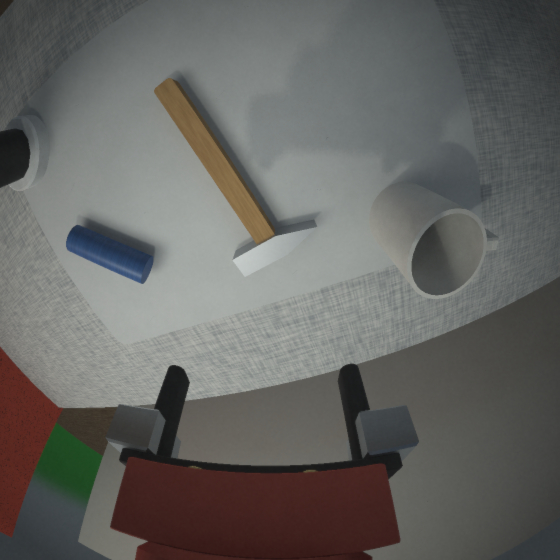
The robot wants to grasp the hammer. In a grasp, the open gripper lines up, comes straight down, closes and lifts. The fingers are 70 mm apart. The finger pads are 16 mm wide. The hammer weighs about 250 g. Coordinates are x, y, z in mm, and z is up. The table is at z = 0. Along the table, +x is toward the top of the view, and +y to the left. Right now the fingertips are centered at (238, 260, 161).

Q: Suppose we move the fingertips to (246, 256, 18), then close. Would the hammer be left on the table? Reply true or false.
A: true

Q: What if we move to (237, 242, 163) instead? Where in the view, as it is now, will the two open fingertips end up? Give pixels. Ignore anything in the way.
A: (222, 383) and (374, 377)

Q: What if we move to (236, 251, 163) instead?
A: (204, 383) and (356, 380)
